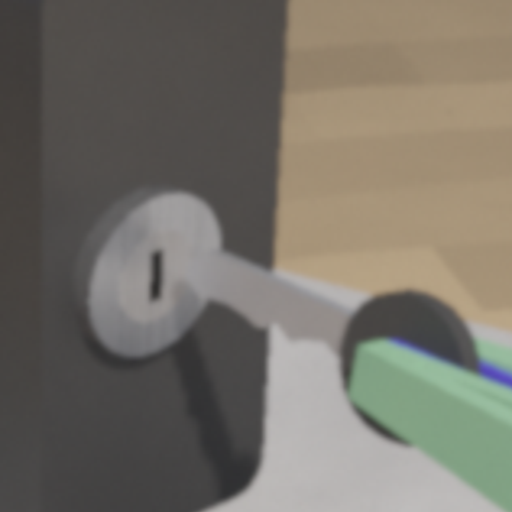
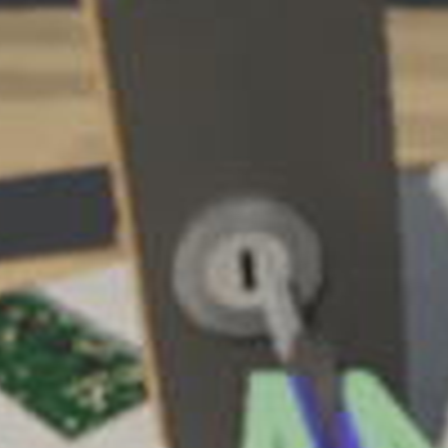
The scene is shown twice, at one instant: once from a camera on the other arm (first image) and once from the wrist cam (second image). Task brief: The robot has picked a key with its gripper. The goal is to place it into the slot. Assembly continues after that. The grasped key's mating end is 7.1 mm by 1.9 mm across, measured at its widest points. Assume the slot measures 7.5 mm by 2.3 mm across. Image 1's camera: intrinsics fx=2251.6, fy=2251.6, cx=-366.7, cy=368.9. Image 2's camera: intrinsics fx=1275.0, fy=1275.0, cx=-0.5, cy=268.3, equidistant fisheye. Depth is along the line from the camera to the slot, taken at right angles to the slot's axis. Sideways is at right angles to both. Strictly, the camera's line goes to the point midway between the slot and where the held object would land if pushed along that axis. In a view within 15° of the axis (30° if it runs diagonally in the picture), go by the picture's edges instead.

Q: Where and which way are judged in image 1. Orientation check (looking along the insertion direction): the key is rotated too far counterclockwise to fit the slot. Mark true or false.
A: False
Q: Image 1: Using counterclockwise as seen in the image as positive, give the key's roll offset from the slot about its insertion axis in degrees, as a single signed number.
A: -10
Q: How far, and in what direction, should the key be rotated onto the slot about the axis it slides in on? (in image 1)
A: 10 degrees counterclockwise
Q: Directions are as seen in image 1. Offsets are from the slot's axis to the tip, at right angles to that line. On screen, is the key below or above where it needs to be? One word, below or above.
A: above
